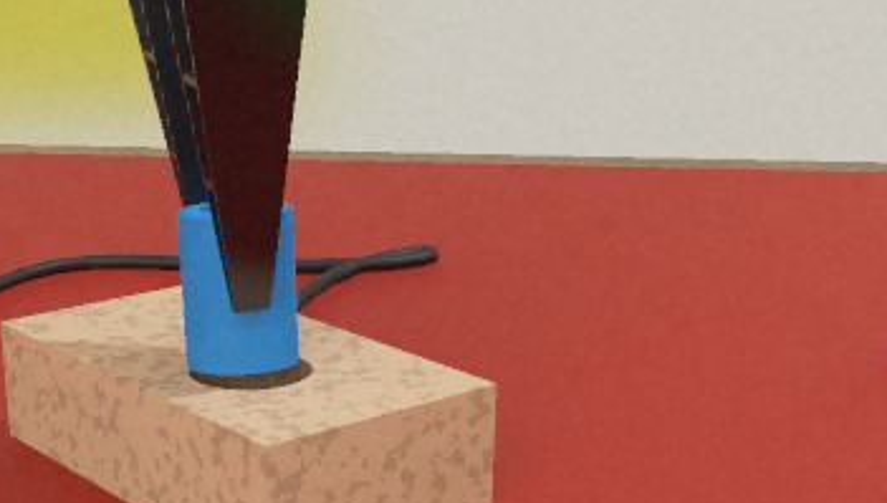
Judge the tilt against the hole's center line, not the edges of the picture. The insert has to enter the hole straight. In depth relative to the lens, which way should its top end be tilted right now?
Toward the lens
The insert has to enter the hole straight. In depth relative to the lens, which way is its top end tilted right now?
Away from the lens
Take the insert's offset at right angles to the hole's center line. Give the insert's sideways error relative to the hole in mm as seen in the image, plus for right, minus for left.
-1.4 mm
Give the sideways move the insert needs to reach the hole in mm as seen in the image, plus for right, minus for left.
+1.4 mm
